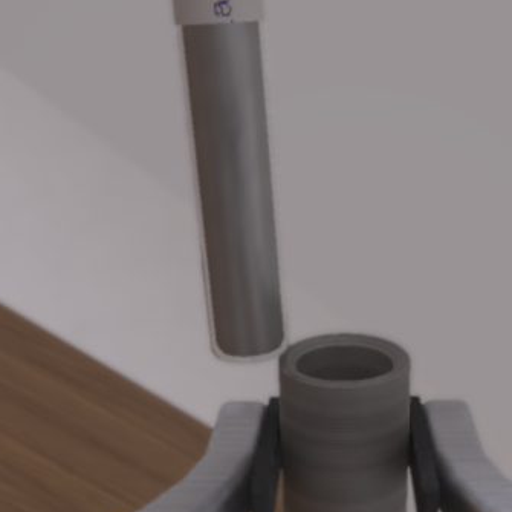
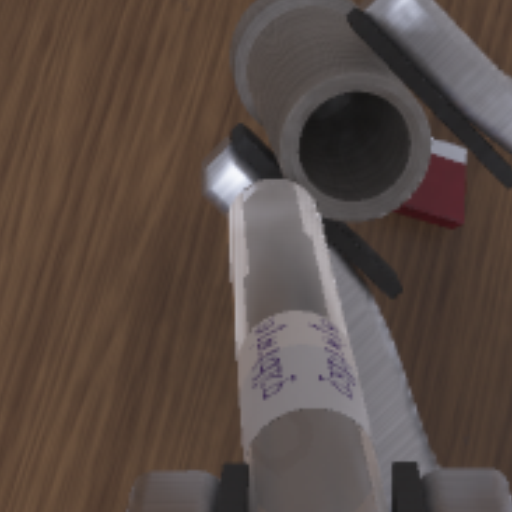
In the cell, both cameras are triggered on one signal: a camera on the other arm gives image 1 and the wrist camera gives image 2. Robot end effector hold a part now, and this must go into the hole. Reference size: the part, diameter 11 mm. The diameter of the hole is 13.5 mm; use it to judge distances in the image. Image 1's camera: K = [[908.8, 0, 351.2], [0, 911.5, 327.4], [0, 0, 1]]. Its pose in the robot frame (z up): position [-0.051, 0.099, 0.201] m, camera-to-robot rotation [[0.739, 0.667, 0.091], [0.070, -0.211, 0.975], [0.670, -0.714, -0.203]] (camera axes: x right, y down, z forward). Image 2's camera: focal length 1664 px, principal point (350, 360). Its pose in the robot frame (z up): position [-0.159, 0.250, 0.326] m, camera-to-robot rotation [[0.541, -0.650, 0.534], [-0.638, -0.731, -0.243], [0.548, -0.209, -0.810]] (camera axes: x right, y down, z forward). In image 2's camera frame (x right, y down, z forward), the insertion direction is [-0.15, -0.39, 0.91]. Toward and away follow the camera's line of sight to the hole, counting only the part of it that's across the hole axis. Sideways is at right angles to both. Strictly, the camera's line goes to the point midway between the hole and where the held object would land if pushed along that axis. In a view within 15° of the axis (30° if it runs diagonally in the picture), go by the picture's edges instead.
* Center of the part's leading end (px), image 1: (251, 351)
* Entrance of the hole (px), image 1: (344, 356)
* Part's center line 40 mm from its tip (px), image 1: (222, 47)
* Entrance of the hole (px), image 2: (356, 149)
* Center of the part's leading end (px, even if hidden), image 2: (273, 220)
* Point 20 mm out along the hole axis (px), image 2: (385, 201)
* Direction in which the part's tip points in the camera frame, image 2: [-0.09, -0.40, 0.91]
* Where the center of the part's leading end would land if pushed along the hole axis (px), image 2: (273, 219)
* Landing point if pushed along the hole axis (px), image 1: (251, 354)
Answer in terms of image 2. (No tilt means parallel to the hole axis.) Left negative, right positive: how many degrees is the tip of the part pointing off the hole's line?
4°
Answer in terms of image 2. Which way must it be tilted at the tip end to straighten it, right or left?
left
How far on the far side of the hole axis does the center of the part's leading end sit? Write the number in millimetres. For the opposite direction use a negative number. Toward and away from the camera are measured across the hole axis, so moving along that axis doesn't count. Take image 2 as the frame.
3.5
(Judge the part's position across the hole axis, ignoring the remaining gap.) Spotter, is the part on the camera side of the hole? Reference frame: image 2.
No
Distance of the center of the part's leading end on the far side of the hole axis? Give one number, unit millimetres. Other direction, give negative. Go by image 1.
1.8
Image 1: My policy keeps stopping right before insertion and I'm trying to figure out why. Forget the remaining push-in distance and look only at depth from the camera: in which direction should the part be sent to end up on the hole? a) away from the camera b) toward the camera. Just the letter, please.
b
